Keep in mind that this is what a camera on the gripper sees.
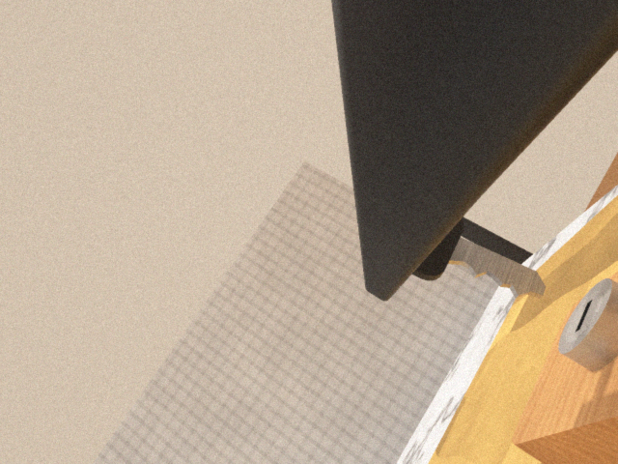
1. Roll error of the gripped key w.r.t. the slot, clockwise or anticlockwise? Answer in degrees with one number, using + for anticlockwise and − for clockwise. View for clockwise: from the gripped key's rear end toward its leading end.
0

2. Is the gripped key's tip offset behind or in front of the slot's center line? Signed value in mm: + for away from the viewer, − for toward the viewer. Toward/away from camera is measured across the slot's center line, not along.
-0.1

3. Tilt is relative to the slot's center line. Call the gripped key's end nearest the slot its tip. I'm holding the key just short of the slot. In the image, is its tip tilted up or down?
Up

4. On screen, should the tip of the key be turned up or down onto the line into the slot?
down
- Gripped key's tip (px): (542, 292)
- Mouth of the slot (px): (584, 315)
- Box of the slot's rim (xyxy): [574, 299, 592, 332]
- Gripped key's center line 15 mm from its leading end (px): (482, 265)
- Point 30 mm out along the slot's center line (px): (467, 251)
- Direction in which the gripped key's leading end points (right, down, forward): [0.87, 0.42, -0.25]
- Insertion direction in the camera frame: [0.82, 0.50, -0.29]
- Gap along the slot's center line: 10.1 mm
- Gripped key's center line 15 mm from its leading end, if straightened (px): (485, 260)
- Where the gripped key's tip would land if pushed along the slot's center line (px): (584, 315)
